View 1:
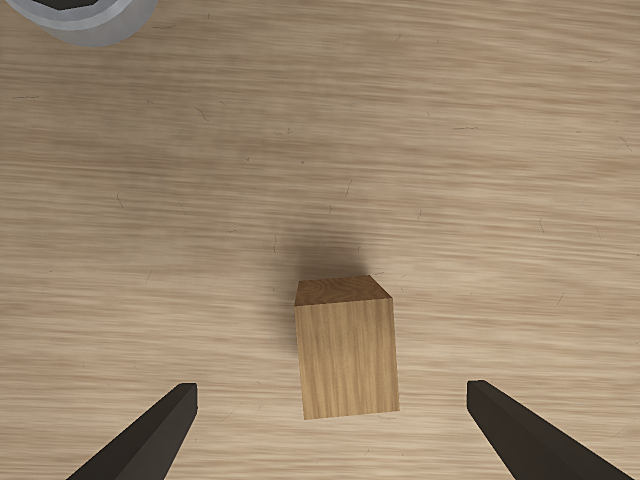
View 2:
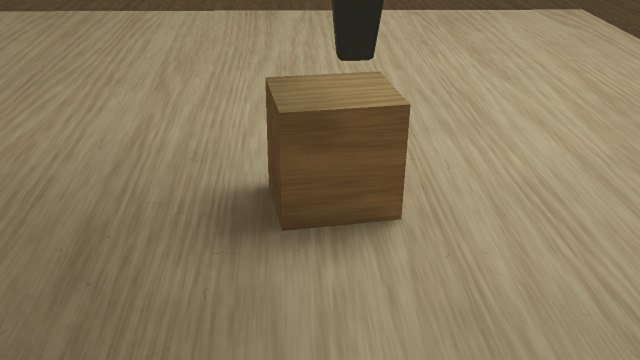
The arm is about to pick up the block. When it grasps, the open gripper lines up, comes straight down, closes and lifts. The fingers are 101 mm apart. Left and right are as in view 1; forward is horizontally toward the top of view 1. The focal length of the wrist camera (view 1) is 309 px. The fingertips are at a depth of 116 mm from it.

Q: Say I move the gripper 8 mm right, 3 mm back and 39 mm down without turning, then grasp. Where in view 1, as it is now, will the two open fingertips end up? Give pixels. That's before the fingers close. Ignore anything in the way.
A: (241, 356) and (442, 355)

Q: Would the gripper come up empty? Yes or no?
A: No
